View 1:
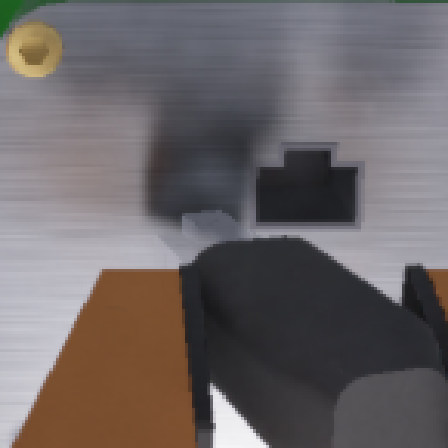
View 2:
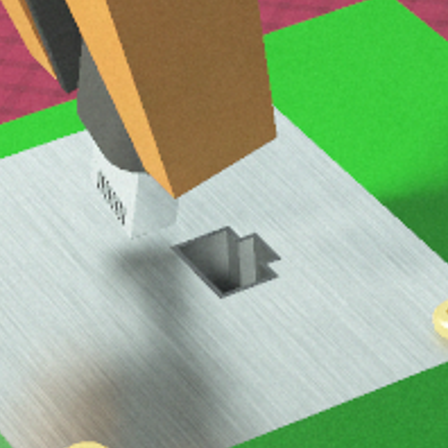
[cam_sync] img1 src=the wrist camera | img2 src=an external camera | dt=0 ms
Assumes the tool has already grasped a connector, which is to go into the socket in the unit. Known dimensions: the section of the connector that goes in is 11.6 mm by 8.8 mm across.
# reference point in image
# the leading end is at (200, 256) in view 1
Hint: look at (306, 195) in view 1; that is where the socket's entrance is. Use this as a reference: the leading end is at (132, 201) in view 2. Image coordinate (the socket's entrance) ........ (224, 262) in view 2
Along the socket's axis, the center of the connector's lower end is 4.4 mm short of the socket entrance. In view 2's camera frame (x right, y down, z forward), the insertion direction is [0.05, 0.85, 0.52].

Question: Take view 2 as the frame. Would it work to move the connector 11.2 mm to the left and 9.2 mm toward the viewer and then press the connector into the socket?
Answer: Not yet. That move goes the wrong way. Tilt the connector's back end 8° to the left and 15° away from the viewer, pivoting on its leading end. Move the connector 11.2 mm to the right and 9.2 mm toward the viewer. Then push it straight in.
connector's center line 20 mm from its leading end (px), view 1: (271, 319)
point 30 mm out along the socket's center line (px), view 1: (356, 289)
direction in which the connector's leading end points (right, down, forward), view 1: [-0.29, -0.14, 0.95]
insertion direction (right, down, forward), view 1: [0.00, -0.16, 0.99]
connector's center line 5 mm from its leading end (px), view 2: (135, 176)
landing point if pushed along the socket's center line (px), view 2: (135, 228)
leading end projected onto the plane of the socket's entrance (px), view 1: (198, 243)
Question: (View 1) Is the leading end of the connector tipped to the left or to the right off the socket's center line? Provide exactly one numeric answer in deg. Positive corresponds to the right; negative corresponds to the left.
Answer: -17
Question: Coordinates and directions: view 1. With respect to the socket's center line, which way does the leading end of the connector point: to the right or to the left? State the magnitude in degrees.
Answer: 17° left
